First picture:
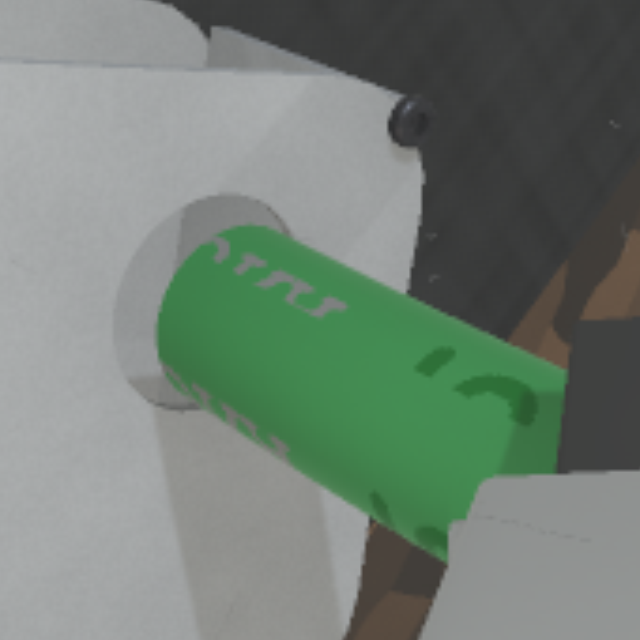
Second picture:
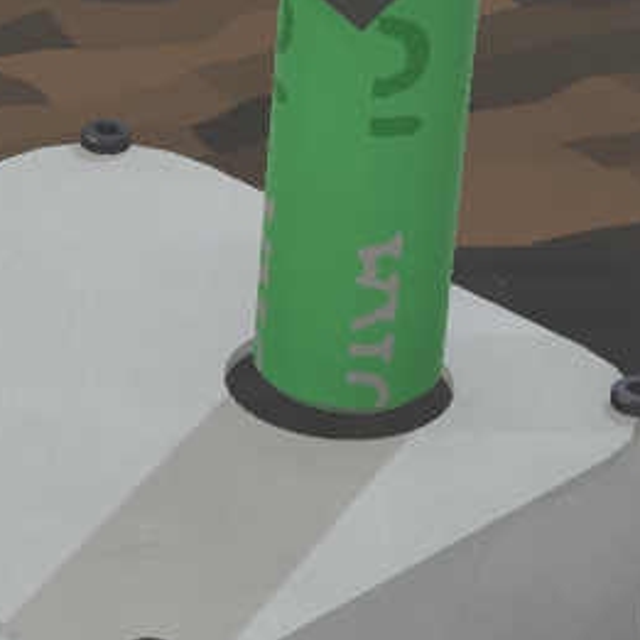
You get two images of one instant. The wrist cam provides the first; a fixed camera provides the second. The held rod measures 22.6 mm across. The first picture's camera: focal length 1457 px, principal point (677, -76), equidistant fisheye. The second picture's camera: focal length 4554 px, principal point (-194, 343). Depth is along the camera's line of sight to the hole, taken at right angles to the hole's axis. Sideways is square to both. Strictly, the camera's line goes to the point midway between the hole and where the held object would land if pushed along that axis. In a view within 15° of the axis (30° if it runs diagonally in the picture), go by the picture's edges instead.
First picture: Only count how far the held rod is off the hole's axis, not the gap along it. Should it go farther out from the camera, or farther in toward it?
Farther in toward the camera, 1 mm.

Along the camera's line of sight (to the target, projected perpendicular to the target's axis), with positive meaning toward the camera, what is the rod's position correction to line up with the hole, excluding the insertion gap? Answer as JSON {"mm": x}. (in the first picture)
{"mm": 1}
